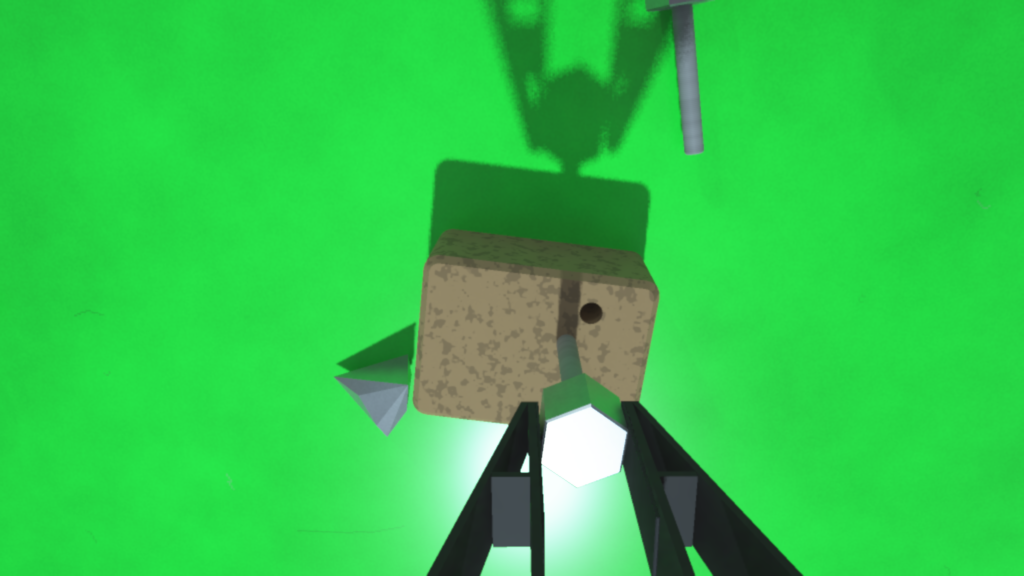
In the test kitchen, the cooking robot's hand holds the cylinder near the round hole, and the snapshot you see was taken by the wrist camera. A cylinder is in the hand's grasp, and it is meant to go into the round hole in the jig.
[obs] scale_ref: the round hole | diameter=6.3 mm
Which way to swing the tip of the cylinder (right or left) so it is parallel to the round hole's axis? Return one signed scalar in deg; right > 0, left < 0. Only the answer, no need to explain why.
+1
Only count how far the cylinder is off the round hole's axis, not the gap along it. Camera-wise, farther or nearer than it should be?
Farther
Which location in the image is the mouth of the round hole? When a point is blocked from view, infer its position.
[591, 313]
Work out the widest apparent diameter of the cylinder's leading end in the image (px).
17
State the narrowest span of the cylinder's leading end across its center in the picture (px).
16
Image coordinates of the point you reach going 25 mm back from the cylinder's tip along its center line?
[572, 382]
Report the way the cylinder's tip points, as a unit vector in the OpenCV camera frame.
[0.01, -0.30, 0.95]
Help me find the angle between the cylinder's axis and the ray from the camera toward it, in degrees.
23
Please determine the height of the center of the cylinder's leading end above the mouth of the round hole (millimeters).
1.1
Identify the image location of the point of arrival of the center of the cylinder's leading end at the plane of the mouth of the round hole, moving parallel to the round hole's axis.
[566, 341]
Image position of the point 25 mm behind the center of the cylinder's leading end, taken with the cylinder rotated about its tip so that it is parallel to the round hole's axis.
[570, 382]
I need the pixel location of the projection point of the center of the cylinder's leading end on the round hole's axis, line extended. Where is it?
[591, 314]
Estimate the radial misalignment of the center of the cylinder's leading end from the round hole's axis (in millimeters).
10.7
